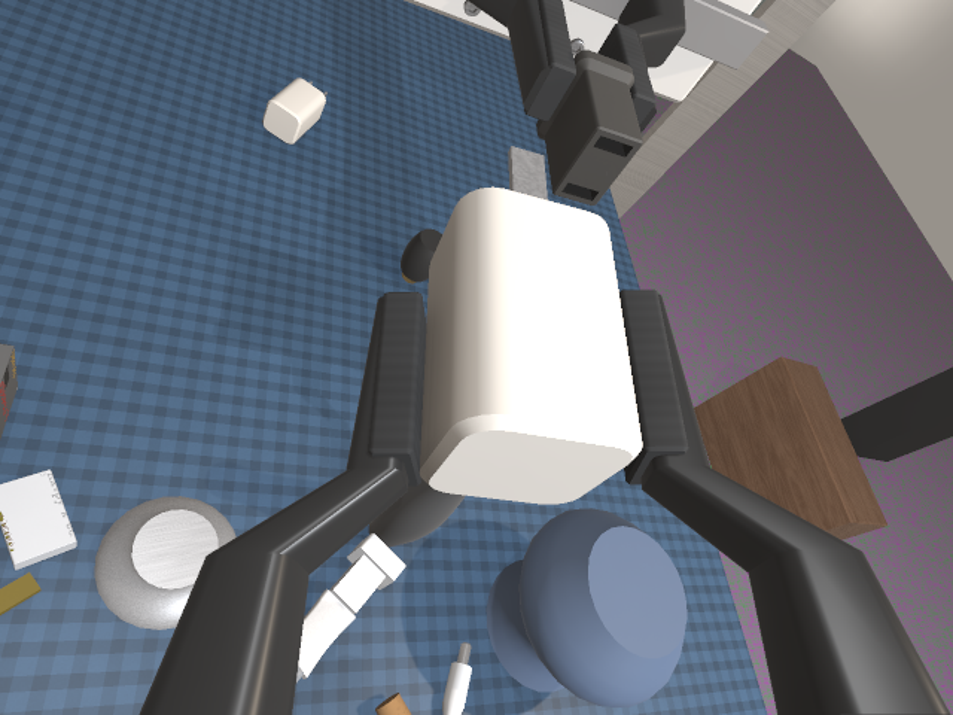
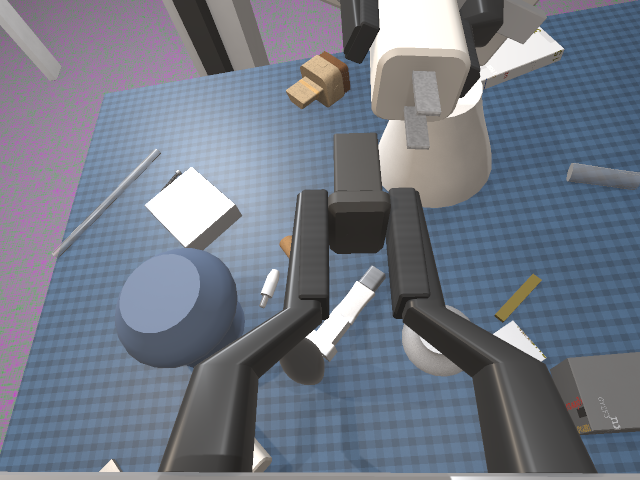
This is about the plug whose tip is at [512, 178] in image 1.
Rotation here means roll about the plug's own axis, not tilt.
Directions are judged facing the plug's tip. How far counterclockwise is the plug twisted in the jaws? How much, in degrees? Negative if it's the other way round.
20.3
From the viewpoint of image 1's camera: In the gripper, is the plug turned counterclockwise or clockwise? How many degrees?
Clockwise, 20.3°
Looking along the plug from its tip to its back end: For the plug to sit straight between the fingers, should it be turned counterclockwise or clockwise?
Clockwise
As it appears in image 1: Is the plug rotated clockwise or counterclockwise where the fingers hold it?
Clockwise
